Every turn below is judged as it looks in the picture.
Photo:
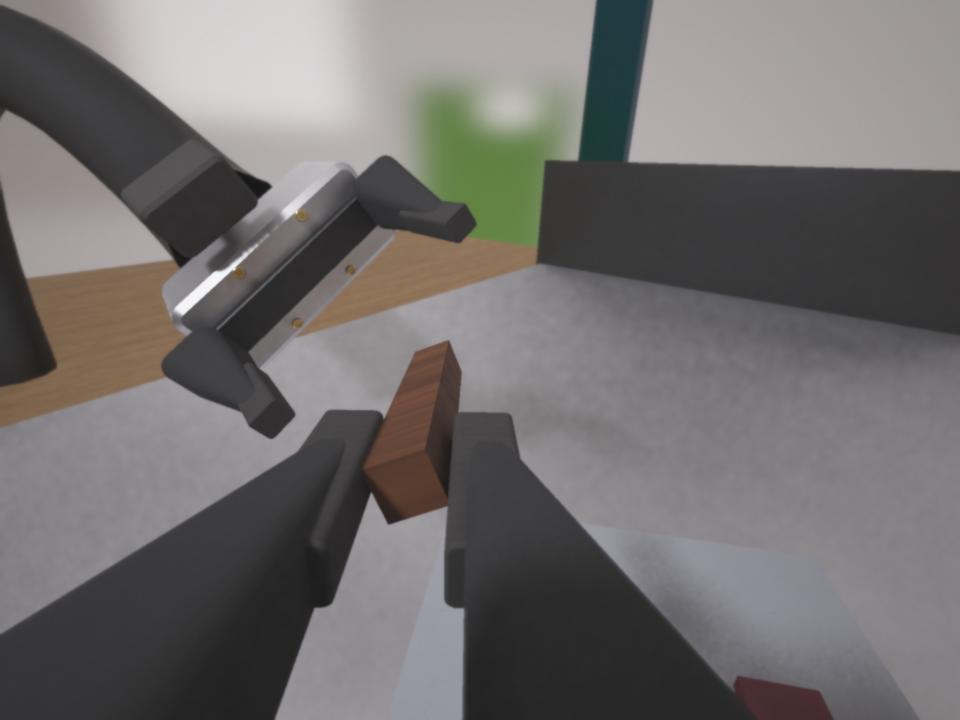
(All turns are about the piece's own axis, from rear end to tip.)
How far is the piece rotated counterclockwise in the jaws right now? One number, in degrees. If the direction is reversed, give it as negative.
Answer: 22
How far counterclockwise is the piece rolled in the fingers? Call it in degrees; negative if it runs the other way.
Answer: 22
